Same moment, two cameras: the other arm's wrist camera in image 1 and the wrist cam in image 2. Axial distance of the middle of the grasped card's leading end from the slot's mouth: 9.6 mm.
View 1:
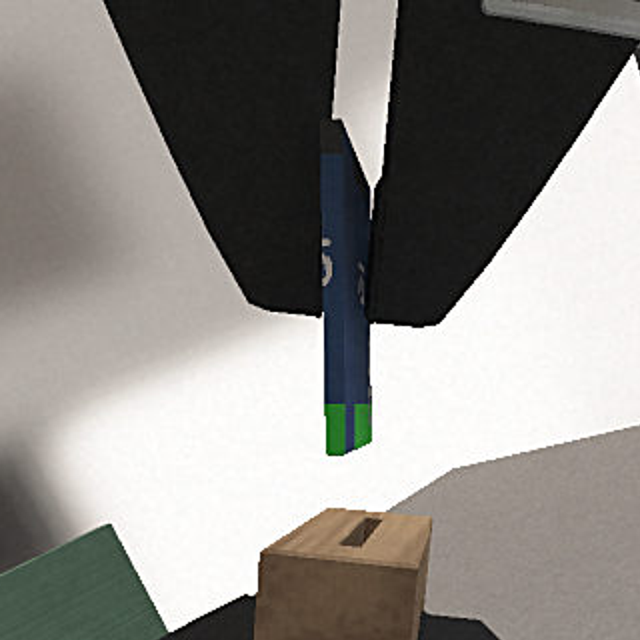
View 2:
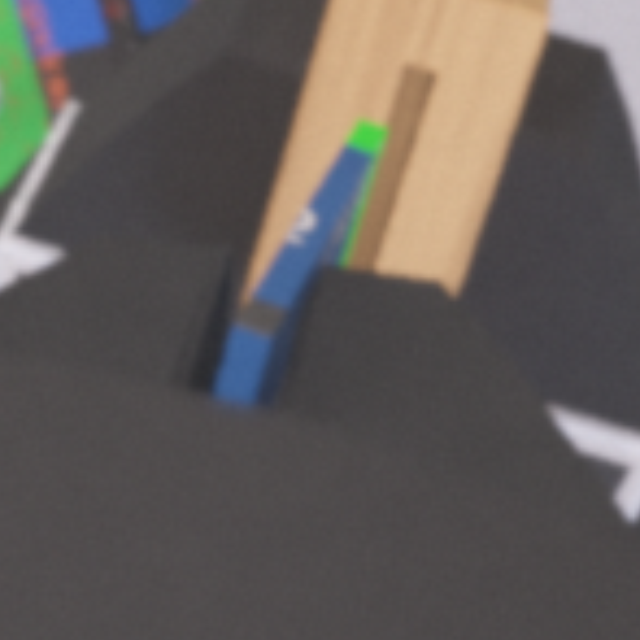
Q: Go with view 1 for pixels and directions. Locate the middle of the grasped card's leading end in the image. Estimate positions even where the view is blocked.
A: (351, 449)
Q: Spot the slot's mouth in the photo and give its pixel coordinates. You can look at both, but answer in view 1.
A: (363, 529)
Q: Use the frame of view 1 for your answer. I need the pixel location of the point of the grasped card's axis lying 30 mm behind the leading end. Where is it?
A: (349, 176)
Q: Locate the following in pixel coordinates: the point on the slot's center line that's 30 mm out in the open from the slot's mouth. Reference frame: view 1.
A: (384, 272)
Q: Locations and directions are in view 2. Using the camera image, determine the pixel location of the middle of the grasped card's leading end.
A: (329, 272)
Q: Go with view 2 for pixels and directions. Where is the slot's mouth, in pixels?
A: (375, 213)
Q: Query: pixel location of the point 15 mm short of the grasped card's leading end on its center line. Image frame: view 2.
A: (277, 370)
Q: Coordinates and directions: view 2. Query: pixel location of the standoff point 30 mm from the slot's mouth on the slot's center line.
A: (323, 409)
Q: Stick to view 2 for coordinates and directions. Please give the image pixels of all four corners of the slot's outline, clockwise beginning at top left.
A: (405, 63), (436, 73), (346, 353), (317, 344)
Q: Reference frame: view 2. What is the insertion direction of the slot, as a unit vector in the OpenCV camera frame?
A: [0.14, -0.32, 0.94]
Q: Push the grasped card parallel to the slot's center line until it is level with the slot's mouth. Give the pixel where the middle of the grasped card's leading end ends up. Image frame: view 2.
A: (345, 219)
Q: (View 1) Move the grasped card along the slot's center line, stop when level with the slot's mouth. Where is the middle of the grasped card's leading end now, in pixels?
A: (344, 529)
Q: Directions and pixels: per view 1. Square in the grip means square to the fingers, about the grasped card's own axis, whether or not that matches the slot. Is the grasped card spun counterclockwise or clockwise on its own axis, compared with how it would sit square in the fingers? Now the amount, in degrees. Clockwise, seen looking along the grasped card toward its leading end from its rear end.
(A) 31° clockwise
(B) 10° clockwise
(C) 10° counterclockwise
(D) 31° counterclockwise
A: B
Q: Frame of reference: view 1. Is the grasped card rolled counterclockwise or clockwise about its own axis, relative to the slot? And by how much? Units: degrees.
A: 0°
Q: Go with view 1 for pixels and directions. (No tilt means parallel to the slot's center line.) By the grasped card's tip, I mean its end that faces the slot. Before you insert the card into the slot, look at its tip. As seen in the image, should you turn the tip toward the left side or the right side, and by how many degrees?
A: The left side, 5 degrees
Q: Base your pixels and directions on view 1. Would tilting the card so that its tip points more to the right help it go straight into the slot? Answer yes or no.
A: no
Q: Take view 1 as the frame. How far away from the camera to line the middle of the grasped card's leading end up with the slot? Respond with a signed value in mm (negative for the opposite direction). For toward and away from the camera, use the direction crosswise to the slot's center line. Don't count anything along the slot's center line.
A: 0.9
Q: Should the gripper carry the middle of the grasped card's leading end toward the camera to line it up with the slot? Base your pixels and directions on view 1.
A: No
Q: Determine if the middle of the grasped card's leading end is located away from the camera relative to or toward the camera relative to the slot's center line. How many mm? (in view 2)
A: Away, 1.2 mm
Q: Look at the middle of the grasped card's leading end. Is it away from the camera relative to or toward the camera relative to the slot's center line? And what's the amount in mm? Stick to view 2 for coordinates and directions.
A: Away, 1.2 mm
